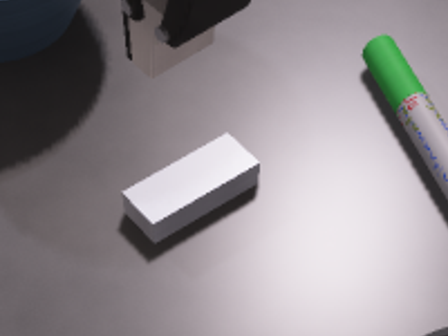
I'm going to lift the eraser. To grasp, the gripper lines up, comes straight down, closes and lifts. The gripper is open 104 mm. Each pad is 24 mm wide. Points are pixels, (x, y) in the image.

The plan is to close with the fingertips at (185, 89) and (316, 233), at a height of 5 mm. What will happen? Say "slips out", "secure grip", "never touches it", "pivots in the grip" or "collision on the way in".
secure grip
